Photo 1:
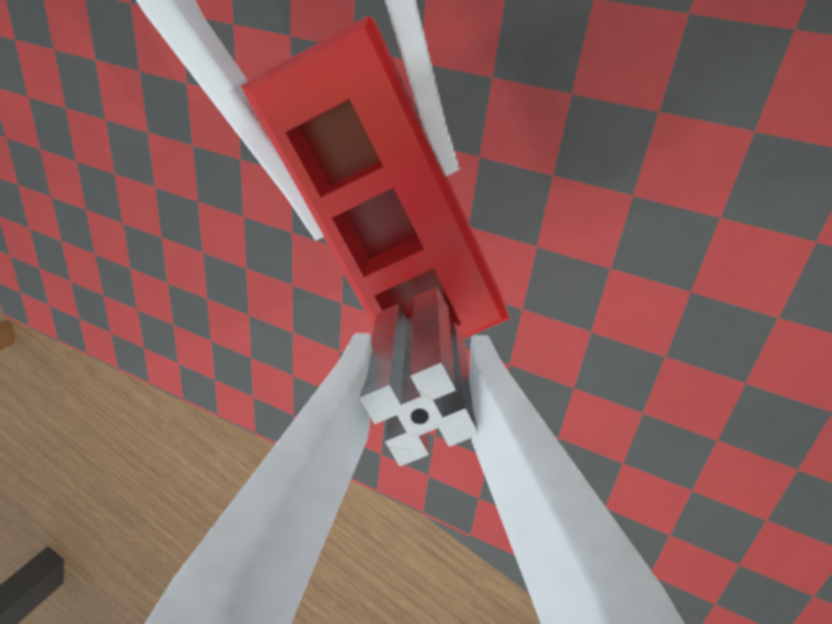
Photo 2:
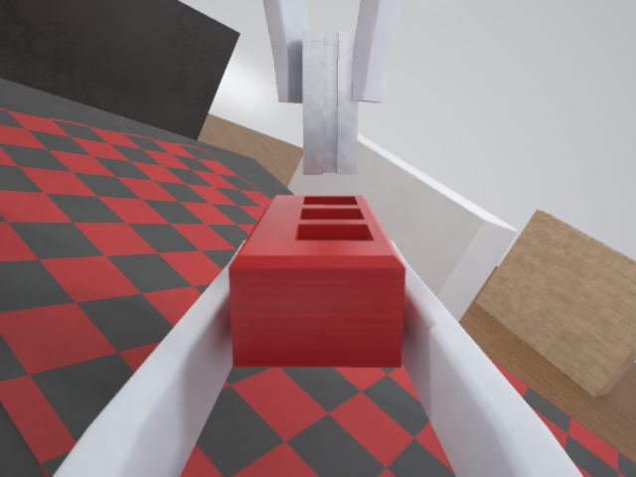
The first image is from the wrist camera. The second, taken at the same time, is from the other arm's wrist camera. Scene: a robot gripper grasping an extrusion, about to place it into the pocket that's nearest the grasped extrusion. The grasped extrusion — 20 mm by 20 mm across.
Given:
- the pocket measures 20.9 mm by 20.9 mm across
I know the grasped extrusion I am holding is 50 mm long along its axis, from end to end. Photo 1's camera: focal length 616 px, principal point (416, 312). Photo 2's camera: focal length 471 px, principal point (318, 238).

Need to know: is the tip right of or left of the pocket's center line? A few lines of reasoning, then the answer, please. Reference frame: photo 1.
Tip at (421, 328), pocket at (418, 310)
Gap along the axis ≈ 11.0 mm
Pushed straight in, it lands at (421, 314)
Its miss has a component of 3.4 px right
Scale that way ≈ 3.16 px/mm
Offset = 3.4 / 3.16 = 1.1 mm
So: right
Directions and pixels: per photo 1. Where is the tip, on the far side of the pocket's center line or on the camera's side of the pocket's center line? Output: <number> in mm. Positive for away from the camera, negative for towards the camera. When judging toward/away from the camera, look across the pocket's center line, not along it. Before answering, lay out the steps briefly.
Photo 1: tip at (421, 328), pocket at (418, 310)
Photo 2: tip at (329, 171), pocket at (330, 200)
Let g be the gap along the axis, d the offset away from photo 1's camera, and s the offset to the right in photo 1
s ≈ 1.1 mm
In photo 1 it looks 5.4 mm out along the axis: 0.37 g + 0.93 d - 0.01 s = 5.4
In photo 2 it looks 11.2 mm out along the axis: 0.99 g + 0.14 d + 0.07 s = 11.2
Solving: g = 11.0 mm, d = 1.4 mm
So: +1.4
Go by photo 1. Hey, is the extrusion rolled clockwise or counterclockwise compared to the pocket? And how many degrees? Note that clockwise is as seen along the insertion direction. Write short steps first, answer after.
Across its tip, its midline runs from (391, 341) to (451, 314)
Matched to the pocket, that would run from (391, 341) to (451, 314)
So it's rolled about 0°
So: 0 degrees
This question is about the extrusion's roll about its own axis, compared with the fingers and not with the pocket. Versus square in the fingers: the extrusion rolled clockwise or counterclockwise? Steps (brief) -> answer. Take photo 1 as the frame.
Across its tip, its midline runs from (391, 341) to (451, 314)
Square in the fingers, that would run from (387, 327) to (454, 328)
So it's rolled about 27° counterclockwise
So: counterclockwise
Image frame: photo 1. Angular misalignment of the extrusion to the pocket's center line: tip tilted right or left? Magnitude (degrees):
0 degrees
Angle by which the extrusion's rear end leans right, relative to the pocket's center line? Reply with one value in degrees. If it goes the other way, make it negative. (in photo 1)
0
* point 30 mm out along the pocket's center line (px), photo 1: (416, 350)
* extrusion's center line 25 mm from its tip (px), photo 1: (420, 365)
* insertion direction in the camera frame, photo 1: [0.01, -0.37, 0.93]
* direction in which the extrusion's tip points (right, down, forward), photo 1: [0.01, -0.37, 0.93]
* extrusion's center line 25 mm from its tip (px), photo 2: (329, 106)
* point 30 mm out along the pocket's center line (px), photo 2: (330, 122)
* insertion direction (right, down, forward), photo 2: [0.00, 0.97, 0.24]
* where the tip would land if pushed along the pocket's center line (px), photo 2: (329, 199)
